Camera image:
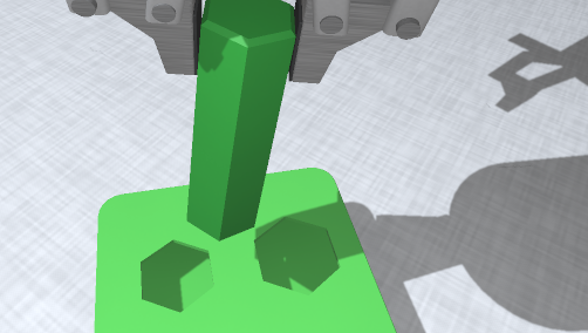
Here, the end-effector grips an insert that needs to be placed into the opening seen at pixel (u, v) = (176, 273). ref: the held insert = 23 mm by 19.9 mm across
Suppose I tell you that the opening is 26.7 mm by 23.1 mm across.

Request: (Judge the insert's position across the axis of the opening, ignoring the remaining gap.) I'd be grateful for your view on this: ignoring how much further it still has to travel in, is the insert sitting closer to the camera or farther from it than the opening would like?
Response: farther

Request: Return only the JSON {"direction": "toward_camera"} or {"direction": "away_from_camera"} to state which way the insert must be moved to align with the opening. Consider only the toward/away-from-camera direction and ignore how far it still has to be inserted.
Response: {"direction": "toward_camera"}

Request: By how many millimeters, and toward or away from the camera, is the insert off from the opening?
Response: 1.4 mm away from the camera.

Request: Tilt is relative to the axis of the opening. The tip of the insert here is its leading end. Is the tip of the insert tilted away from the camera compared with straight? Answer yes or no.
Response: yes

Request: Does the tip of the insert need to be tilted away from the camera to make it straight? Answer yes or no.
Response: no

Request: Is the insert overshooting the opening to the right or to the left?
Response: right

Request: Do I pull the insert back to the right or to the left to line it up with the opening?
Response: left

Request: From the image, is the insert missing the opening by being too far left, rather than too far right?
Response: No

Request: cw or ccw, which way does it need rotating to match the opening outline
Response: ccw

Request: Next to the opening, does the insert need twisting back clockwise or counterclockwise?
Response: counterclockwise

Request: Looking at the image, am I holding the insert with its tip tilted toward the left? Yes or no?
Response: Yes

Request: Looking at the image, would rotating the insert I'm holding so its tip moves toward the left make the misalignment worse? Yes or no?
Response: Yes
